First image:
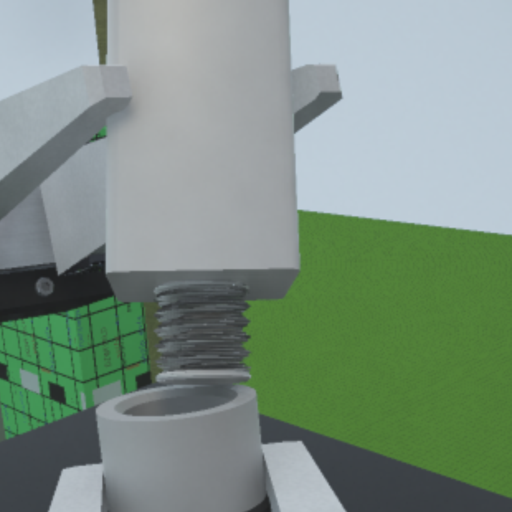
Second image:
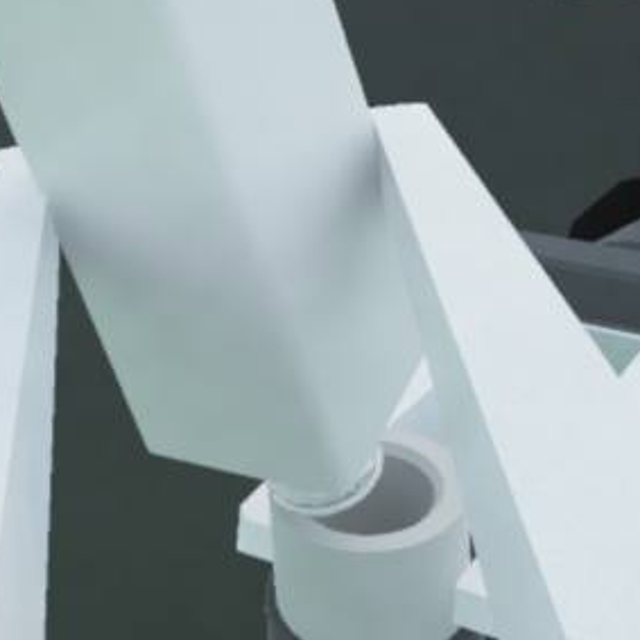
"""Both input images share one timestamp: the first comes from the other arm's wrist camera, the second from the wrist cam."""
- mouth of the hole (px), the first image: [175, 400]
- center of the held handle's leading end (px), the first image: [203, 381]
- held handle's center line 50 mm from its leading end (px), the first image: [198, 82]
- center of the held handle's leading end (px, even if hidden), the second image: [325, 470]
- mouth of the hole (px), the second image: [367, 485]
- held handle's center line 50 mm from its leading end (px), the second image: [211, 164]
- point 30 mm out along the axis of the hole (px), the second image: [356, 278]
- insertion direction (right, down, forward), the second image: [0.08, 0.95, 0.29]
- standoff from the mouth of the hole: 2.2 mm
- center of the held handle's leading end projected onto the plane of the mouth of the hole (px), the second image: [326, 484]
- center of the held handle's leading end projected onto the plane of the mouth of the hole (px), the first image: [204, 394]
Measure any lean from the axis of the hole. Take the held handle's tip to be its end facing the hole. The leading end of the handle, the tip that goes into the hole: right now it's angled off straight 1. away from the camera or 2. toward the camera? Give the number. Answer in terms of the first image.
2
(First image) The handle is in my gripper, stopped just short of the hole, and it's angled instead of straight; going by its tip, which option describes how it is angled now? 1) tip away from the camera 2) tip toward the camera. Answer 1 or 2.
2
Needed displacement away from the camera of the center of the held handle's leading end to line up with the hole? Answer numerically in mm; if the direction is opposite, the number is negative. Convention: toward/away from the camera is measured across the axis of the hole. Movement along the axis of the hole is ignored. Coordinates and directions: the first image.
-2.2
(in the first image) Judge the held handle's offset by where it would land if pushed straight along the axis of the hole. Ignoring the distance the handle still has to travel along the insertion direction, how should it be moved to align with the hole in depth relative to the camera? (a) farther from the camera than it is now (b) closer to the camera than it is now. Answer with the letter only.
b
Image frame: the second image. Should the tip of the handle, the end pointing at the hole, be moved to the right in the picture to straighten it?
No
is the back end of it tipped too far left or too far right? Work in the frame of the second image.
left
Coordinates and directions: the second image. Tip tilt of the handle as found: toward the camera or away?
As found, the tip is tilted 11° away from the camera.
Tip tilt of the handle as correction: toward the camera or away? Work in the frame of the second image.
As correction, the tip should be tilted 11° toward the camera.
